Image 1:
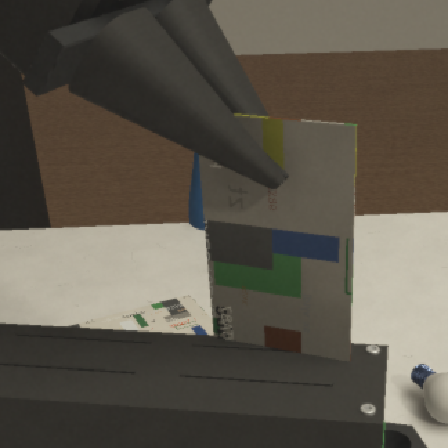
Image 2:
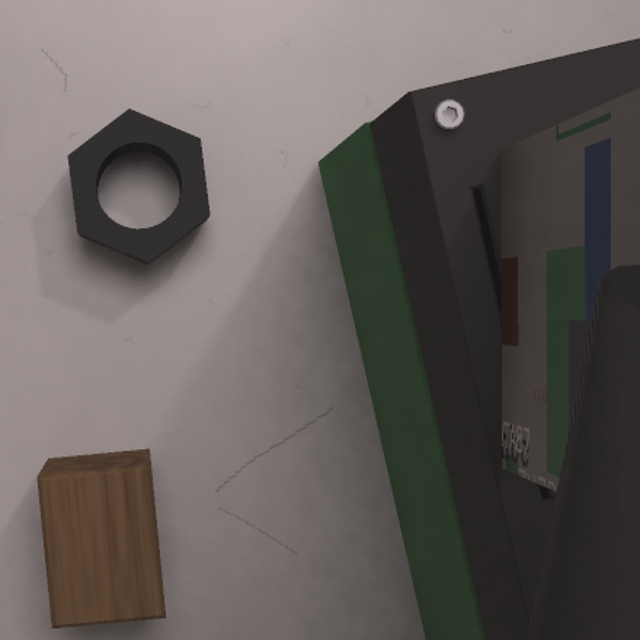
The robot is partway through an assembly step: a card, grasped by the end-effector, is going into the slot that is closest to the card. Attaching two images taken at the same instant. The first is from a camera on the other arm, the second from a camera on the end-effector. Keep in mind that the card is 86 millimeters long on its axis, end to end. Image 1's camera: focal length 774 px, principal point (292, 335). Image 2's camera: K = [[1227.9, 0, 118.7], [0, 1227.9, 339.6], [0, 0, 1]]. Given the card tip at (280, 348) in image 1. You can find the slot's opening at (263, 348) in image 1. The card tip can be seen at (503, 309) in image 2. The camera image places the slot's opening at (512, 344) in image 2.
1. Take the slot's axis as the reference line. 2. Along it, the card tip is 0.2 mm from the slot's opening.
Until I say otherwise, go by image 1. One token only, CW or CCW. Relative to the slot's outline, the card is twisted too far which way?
CW
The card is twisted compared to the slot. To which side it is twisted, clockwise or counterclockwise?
Clockwise
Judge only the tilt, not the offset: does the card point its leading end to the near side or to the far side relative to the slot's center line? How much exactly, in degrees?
0°
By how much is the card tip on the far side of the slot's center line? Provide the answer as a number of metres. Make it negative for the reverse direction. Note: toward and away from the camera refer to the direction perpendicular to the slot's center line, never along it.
-0.0009
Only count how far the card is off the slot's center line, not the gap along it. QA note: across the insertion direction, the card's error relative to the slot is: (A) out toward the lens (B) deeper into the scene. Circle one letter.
A
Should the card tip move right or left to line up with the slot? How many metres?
Left, 0.0061 m
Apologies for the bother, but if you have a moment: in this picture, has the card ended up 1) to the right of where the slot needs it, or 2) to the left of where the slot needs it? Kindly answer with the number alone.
1
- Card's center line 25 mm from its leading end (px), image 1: (278, 289)
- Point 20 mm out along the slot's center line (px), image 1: (261, 301)
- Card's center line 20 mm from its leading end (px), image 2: (542, 309)
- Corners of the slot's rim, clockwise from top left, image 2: (475, 195), (482, 193), (549, 493), (542, 495)
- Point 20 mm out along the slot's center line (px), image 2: (552, 348)
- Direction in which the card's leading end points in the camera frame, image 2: [0.01, -0.02, 1.00]
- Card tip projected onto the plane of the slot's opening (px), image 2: (503, 309)
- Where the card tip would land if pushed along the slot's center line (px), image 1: (280, 349)
